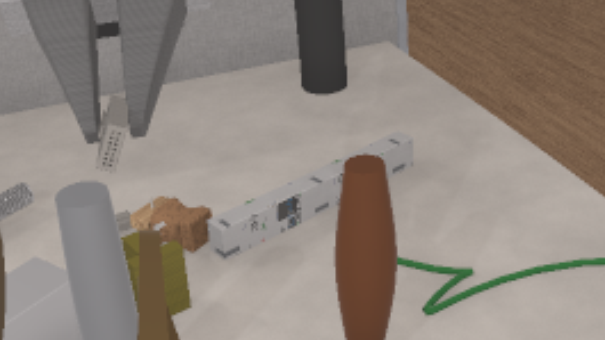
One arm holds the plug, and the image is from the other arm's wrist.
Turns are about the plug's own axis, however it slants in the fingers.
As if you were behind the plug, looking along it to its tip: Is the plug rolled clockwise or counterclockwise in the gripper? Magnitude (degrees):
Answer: Counterclockwise, 23.4°
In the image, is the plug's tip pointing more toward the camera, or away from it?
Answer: Toward
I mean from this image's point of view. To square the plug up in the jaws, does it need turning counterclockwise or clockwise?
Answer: Counterclockwise
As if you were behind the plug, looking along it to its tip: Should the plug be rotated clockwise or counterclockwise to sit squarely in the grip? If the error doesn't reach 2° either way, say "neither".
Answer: Clockwise
